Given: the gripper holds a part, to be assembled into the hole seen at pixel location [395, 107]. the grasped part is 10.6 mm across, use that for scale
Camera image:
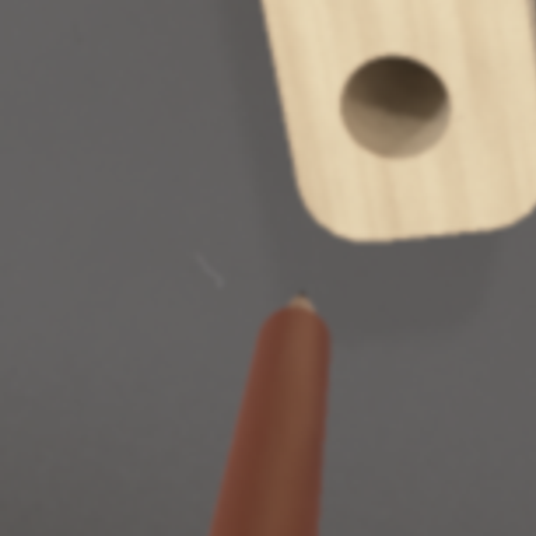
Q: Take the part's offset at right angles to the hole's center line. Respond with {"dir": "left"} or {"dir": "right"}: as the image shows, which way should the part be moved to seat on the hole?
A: {"dir": "right"}
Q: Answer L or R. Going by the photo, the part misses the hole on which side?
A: L
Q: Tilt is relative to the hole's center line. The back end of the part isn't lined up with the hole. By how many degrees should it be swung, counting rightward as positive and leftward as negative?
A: -2°
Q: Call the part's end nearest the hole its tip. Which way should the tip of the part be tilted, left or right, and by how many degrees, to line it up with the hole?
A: Right, 2 degrees
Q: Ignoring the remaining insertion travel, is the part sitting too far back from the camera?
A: Yes.
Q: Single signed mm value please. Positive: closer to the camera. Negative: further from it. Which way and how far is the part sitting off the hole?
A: -33.6
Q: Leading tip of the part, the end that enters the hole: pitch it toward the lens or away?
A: Toward the lens
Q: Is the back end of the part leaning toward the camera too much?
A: Yes
